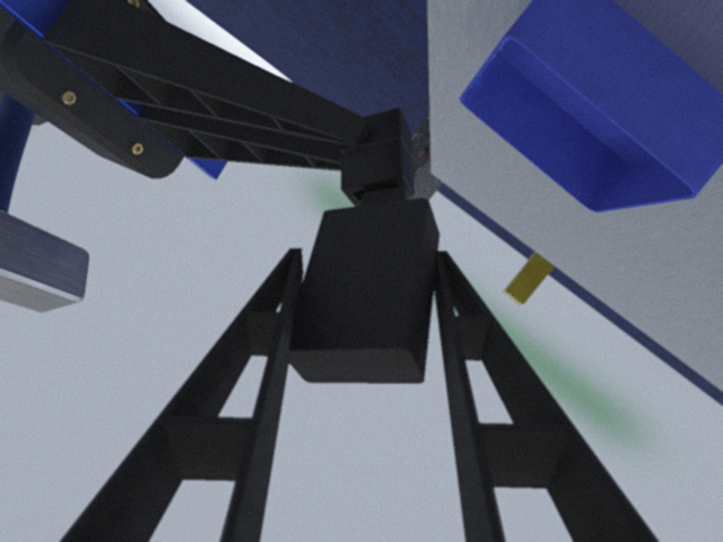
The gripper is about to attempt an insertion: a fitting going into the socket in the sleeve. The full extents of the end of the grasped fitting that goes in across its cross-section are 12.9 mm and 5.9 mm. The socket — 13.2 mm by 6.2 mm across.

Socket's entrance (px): (377, 193)
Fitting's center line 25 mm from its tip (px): (373, 265)
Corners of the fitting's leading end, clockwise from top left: (364, 191), (403, 186), (408, 200), (370, 205)
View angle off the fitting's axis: 44°
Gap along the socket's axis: 1.3 mm
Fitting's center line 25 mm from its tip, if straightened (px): (389, 279)
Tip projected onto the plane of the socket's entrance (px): (386, 192)
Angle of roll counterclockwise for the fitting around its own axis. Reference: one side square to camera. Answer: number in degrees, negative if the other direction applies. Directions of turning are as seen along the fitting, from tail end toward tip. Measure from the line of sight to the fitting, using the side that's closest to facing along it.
25
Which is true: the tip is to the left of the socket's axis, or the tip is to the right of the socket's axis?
Right
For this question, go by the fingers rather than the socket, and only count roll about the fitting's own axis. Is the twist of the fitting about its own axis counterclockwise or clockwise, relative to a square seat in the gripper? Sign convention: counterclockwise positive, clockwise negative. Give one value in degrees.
19
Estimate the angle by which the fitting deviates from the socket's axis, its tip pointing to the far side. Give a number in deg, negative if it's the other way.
16
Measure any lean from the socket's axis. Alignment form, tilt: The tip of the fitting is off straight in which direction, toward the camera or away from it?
The tip is off straight by 16° away from the camera.
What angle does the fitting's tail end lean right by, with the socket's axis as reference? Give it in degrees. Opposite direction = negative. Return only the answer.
-9
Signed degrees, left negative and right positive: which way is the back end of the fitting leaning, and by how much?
-9°
